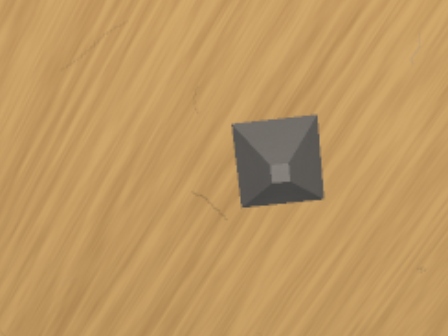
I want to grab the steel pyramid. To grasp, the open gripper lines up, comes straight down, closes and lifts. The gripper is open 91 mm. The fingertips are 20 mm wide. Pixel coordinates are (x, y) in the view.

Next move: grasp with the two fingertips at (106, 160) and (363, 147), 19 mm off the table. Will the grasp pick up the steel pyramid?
Yes
